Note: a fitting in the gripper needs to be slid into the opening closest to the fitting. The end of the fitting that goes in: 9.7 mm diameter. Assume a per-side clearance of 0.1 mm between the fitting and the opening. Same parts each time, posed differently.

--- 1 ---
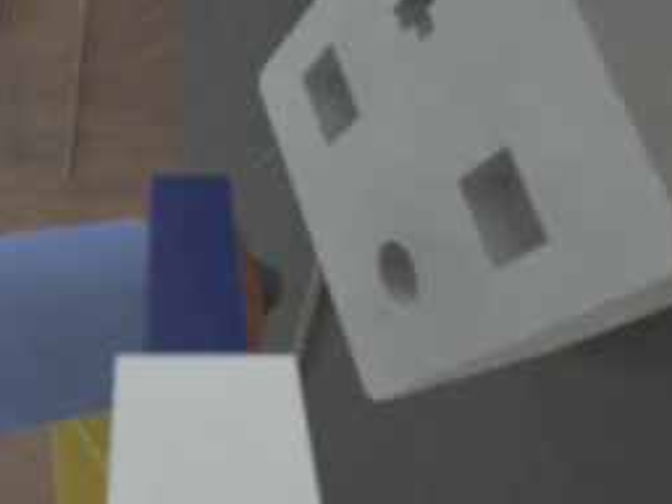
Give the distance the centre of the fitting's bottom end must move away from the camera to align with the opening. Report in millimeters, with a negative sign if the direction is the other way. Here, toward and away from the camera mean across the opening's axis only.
3.9
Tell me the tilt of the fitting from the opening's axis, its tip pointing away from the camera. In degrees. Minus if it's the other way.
4
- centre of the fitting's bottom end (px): (272, 284)

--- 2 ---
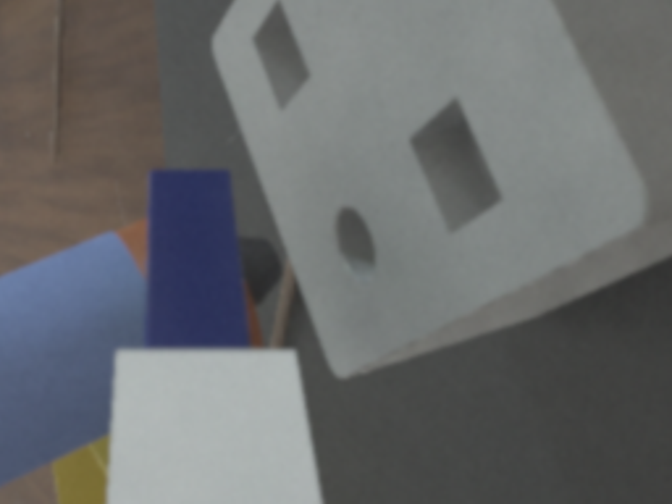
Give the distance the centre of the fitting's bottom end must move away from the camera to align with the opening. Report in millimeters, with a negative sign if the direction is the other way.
-1.6
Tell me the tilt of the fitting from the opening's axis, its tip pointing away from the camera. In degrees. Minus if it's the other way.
-7
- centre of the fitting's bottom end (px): (272, 257)

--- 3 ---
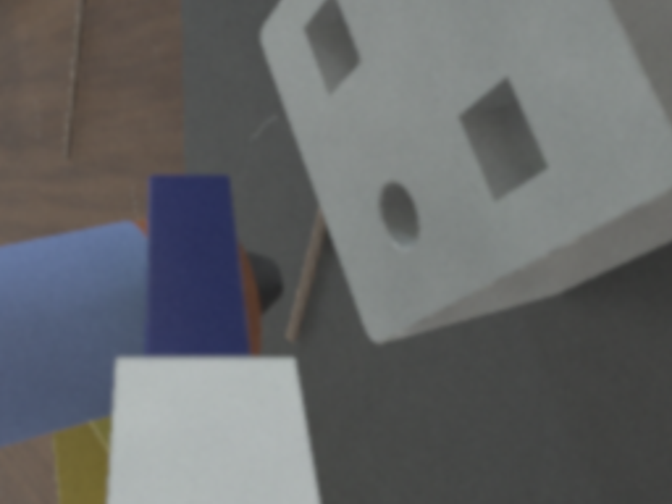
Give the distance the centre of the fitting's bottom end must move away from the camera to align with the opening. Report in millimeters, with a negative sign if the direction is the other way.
5.4
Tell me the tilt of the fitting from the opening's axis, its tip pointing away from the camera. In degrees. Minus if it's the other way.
0
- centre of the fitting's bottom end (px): (273, 278)

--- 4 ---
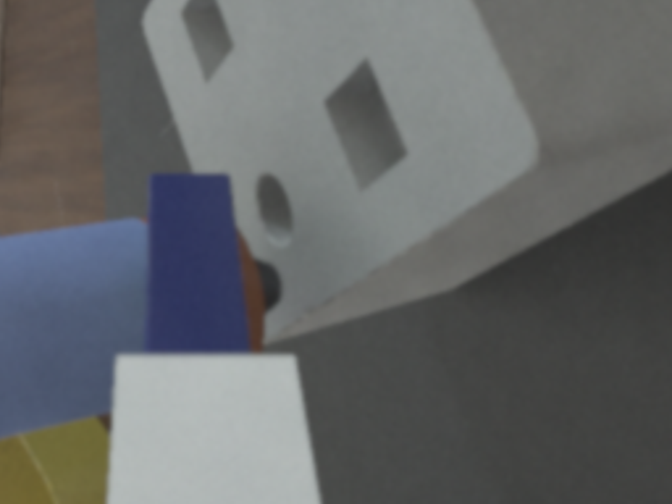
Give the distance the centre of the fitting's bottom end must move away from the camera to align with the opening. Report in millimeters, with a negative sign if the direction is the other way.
1.4
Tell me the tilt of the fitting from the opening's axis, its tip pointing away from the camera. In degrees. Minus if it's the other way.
3
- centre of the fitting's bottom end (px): (271, 283)
